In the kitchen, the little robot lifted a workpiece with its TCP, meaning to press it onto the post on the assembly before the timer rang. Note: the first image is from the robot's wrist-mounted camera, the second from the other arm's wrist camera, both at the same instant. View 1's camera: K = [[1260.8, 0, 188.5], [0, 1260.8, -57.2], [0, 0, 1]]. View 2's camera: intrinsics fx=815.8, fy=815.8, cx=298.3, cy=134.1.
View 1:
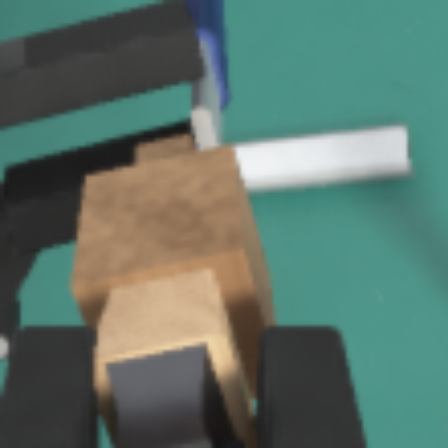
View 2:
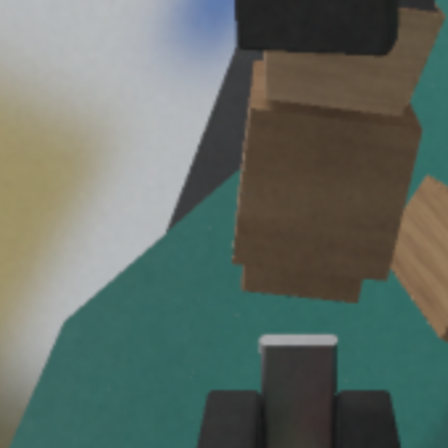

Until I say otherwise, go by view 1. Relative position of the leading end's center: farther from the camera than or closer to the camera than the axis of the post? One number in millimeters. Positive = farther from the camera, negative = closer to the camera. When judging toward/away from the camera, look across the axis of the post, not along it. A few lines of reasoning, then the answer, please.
View 1: leading end at (179, 190), post at (207, 145)
View 2: leading end at (299, 283), post at (298, 340)
Let g be the gap along the axis, d the offset away from view 1's camera, and s the offset to the right in view 1
s ≈ -4.1 mm
In view 1 it looks 6.1 mm out along the axis: 0.41 g + 0.91 d + 0.02 s = 6.1
In view 2 it looks 8.2 mm out along the axis: 0.82 g - 0.13 d + 0.56 s = 8.2
Solving: g = 13.0 mm, d = 1.0 mm
So: +1.0

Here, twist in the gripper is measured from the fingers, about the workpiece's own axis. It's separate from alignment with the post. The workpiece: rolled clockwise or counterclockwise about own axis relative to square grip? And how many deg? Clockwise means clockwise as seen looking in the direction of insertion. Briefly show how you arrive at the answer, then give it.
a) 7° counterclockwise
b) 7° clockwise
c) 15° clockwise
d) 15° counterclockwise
Across its leading end, its midline runs from (151, 196) to (206, 184)
Square in the fingers, that would run from (150, 190) to (207, 190)
So it's rolled about 15° counterclockwise
So: d

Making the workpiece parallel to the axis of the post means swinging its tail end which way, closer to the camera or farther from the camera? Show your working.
If it were straight, the workpiece would be seen about 26° from end-on
It's seen about 34° from end-on
Its tail end leans 34 - 26 = 8° farther from the camera, so its leading end points closer to the camera
So: Closer
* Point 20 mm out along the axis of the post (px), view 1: (208, 206)
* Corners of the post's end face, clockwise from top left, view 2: (260, 334), (337, 334), (337, 345), (259, 345)
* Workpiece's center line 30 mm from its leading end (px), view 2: (331, 97)
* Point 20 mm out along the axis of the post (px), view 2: (298, 229)
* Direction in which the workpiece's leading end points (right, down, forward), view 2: [-0.15, 0.92, 0.37]
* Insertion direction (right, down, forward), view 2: [0.00, 0.93, 0.36]
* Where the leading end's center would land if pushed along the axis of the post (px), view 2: (299, 355)
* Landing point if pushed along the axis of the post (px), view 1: (180, 151)

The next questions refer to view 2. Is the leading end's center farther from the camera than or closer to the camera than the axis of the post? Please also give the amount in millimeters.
Closer, 4.2 mm

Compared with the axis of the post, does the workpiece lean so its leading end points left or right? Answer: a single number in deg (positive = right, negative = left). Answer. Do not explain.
-8

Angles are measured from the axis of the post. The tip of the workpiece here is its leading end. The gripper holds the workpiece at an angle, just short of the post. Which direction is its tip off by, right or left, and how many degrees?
Left, 8 degrees
